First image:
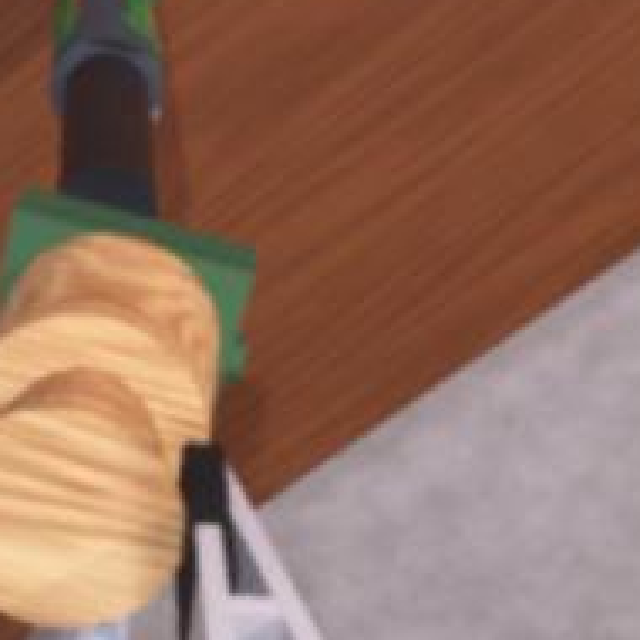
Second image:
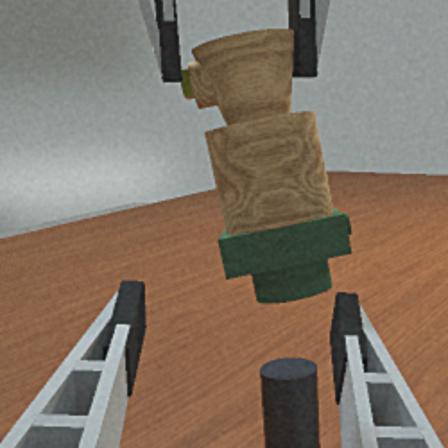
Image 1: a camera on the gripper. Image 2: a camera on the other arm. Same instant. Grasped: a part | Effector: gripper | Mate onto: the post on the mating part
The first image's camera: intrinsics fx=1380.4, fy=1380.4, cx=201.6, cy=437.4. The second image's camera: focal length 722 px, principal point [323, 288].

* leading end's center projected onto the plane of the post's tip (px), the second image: [298, 367]
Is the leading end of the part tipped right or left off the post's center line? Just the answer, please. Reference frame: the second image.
right
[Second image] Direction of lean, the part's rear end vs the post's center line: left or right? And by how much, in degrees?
9 degrees left
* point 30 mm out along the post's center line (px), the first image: [107, 300]
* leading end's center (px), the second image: [294, 293]
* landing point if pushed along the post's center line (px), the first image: [124, 213]
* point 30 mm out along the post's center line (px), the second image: [283, 275]
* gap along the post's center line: 24.0 mm
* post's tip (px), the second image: [288, 368]
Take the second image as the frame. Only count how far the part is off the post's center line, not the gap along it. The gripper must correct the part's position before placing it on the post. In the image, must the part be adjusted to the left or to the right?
To the left
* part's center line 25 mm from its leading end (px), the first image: [108, 346]
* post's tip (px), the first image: [107, 212]
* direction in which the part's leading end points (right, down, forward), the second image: [0.19, 0.97, 0.18]
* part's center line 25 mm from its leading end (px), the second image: [278, 212]
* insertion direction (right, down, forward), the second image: [0.03, 0.96, 0.28]
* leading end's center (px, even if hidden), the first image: [126, 282]
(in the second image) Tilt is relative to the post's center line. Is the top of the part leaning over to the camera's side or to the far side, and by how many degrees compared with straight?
To the far side, 6 degrees.
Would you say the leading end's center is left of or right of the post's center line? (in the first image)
right
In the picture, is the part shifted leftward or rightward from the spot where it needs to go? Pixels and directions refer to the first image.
It's shifted rightward.
